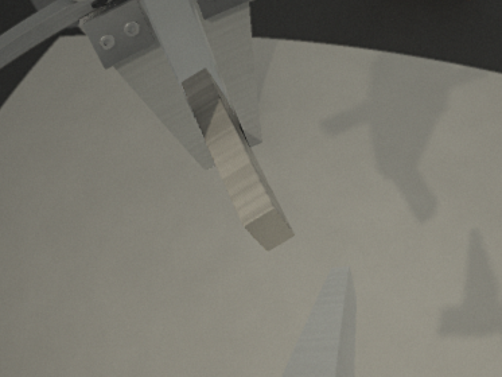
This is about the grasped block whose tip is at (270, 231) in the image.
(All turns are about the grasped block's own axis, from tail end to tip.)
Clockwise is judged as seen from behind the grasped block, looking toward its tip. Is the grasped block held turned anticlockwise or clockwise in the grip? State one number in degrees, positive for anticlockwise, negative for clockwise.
-8

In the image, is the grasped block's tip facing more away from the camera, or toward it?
toward
